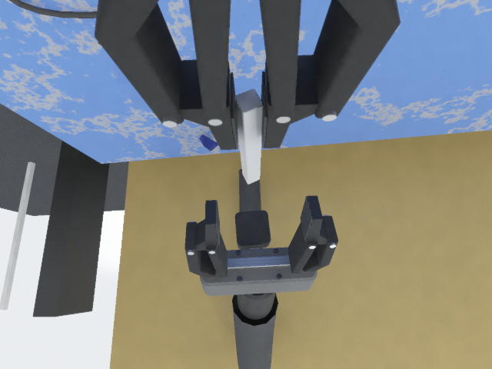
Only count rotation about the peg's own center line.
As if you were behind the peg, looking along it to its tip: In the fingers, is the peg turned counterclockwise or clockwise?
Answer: counterclockwise
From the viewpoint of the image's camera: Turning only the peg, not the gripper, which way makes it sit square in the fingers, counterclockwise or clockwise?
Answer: clockwise
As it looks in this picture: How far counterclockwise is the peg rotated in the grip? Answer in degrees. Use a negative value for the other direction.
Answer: 23.5
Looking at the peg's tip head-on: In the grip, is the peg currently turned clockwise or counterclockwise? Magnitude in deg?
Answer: 23.5° clockwise
